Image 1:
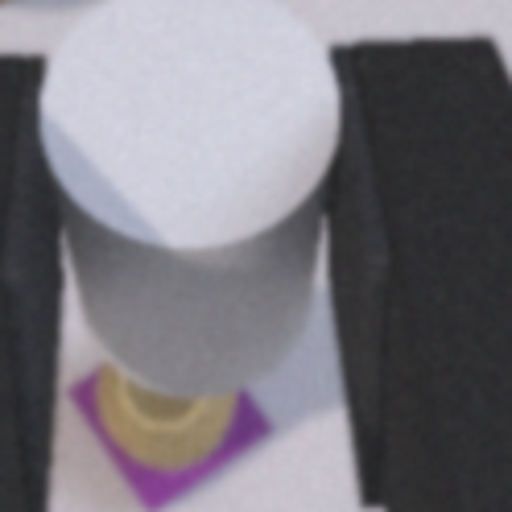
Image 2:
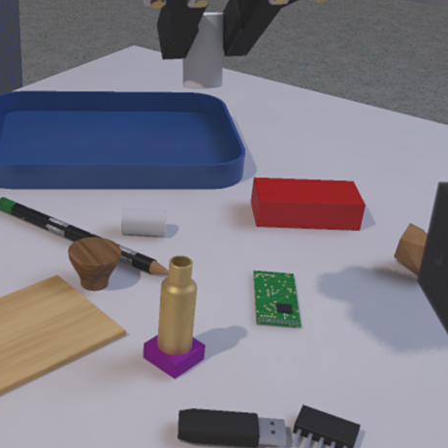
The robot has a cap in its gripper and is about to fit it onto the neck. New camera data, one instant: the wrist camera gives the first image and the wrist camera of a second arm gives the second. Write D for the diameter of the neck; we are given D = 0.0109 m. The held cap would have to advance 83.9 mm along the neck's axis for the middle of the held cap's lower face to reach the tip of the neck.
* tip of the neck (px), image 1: (164, 384)
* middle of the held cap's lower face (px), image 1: (196, 286)
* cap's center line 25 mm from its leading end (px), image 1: (190, 131)
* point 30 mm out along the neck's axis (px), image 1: (160, 362)
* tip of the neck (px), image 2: (181, 261)
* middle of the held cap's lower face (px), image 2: (202, 86)
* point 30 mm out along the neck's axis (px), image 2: (185, 204)
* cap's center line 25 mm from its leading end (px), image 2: (202, 21)
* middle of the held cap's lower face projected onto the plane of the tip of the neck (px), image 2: (187, 260)
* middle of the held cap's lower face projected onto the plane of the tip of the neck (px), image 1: (193, 380)

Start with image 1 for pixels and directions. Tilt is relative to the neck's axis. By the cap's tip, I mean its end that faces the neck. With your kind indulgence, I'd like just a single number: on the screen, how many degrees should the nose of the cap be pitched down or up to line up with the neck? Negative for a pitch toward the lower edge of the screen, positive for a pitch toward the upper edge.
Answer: +12.5°

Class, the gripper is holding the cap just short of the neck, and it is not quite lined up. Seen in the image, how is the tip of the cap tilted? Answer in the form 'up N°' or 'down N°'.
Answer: down 12.5°

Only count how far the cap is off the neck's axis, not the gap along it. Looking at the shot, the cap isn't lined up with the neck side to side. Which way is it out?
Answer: Right

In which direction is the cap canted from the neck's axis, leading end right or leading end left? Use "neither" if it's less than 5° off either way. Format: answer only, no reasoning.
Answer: neither

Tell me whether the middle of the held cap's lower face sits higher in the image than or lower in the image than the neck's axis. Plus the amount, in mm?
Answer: higher, 0.5 mm
